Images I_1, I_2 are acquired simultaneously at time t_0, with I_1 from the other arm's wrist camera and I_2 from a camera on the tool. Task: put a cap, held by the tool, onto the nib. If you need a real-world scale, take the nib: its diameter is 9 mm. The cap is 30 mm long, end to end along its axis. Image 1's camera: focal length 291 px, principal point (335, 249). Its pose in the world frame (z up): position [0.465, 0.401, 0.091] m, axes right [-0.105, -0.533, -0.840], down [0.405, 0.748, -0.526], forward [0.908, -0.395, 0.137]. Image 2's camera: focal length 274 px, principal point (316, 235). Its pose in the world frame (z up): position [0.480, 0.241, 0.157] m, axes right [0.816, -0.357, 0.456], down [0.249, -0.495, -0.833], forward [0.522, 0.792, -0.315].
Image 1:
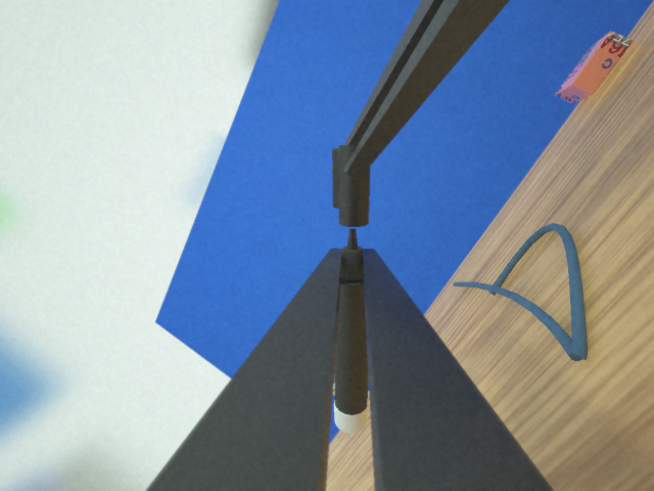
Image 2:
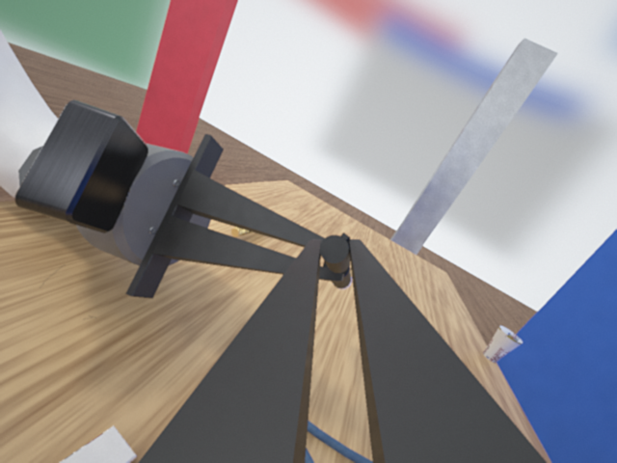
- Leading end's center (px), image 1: (353, 223)
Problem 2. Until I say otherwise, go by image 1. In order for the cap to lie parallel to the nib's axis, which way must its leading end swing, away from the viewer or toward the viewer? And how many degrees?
0°
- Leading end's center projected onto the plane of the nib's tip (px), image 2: (338, 262)
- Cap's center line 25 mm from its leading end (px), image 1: (354, 158)
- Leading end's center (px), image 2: (338, 261)
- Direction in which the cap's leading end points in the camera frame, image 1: [0.01, 0.95, 0.32]
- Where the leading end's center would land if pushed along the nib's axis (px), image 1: (353, 227)
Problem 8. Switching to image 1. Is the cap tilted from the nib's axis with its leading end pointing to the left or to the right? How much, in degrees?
0°
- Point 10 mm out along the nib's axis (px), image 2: (332, 256)
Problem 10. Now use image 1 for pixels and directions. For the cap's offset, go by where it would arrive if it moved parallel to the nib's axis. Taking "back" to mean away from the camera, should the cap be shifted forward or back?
forward
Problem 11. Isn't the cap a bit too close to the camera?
No
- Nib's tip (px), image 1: (352, 229)
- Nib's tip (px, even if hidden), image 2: (334, 259)
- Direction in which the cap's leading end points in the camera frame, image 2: [0.13, 0.27, 0.95]
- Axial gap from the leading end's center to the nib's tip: 1.7 mm
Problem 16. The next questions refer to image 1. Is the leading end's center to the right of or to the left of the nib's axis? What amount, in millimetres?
Right, 0.4 mm
